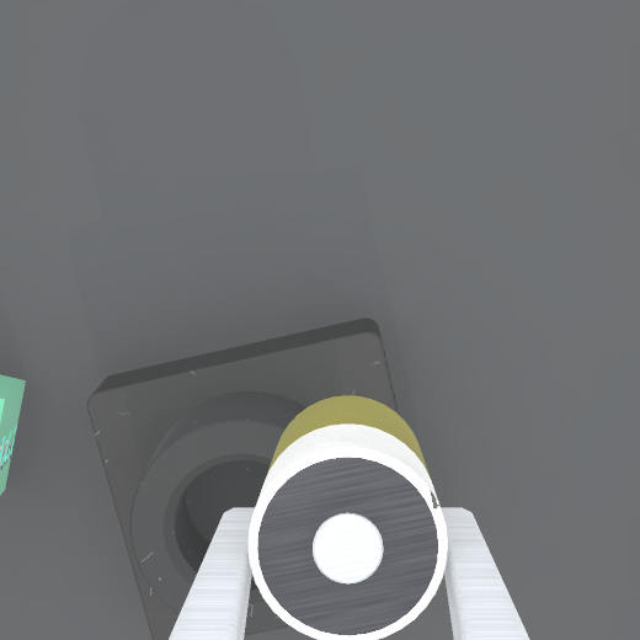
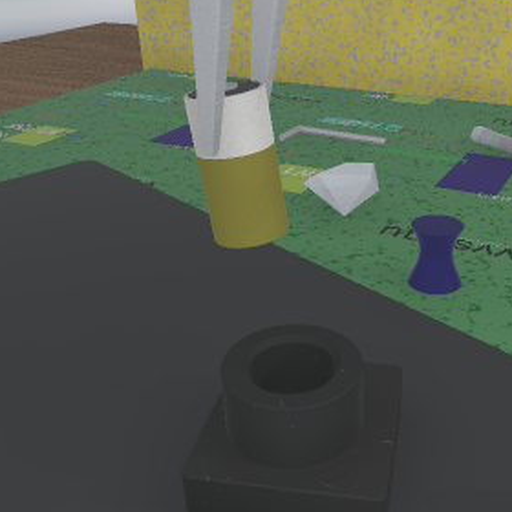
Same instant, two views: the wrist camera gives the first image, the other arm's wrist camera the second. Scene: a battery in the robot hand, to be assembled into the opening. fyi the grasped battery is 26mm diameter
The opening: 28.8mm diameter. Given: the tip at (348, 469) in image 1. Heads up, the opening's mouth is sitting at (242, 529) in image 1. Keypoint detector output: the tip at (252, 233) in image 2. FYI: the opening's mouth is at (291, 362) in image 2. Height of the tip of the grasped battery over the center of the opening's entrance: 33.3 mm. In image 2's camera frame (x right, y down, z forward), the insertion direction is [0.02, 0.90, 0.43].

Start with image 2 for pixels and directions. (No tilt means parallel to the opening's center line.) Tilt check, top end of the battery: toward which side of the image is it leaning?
Left

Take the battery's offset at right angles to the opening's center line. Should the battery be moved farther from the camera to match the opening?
No

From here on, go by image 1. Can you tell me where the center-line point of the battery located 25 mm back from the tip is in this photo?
(348, 502)

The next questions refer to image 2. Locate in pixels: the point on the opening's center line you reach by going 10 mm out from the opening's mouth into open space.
(290, 336)

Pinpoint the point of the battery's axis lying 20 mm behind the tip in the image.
(241, 178)

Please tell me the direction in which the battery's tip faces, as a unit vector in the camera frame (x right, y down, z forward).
[0.13, 0.91, 0.39]

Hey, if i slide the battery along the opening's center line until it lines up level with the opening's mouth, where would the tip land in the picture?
(258, 315)

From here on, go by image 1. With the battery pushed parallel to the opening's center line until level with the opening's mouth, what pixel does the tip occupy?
(347, 416)

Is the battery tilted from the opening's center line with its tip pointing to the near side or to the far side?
far side
